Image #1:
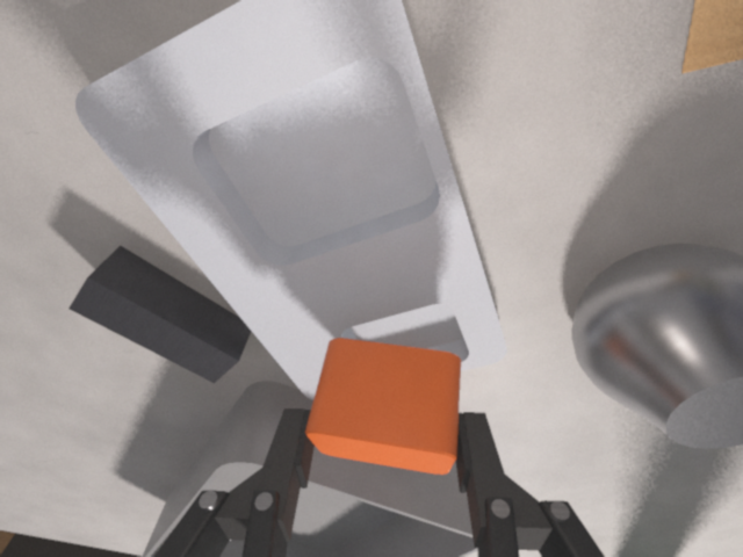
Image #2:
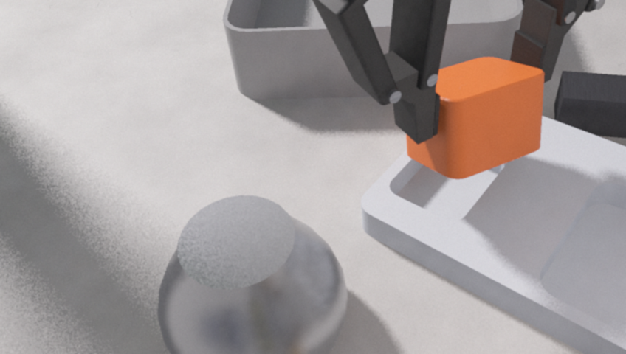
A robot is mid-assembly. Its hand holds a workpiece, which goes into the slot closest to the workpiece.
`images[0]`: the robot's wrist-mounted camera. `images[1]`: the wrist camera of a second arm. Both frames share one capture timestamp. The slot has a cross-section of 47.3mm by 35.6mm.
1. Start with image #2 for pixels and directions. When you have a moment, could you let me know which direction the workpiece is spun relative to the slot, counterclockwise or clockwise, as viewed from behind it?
Clockwise
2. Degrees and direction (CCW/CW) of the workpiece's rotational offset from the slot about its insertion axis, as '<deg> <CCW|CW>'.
21 CW
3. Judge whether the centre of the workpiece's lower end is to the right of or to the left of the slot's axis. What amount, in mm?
Right, 9 mm
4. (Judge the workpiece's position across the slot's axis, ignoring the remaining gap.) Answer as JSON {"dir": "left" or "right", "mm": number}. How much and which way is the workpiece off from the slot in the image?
{"dir": "right", "mm": 9}
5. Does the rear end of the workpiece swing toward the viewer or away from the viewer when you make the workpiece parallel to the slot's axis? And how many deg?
Toward, 19°
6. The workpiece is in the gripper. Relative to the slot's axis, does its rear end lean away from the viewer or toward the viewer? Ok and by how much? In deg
Away, 19°
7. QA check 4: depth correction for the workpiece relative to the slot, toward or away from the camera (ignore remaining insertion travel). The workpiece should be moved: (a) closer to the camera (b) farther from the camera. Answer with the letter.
b
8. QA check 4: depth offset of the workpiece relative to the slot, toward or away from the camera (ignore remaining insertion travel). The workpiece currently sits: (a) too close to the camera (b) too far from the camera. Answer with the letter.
a
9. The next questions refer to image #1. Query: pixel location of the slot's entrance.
(405, 346)
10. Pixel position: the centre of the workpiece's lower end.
(394, 364)
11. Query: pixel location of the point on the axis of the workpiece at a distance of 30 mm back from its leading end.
(381, 449)
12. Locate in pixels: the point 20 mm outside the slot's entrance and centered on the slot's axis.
(406, 385)
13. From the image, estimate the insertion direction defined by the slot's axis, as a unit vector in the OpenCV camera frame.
[0.04, -0.61, 0.79]
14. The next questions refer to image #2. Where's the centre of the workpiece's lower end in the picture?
(472, 151)
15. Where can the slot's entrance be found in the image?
(448, 172)
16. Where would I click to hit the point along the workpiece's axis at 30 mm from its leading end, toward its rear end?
(472, 81)
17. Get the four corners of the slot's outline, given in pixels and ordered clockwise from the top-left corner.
(440, 127), (511, 157), (457, 225), (383, 188)
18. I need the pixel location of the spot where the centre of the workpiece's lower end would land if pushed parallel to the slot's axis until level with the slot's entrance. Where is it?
(468, 178)
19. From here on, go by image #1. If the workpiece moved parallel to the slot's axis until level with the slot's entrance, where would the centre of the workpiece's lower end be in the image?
(394, 332)
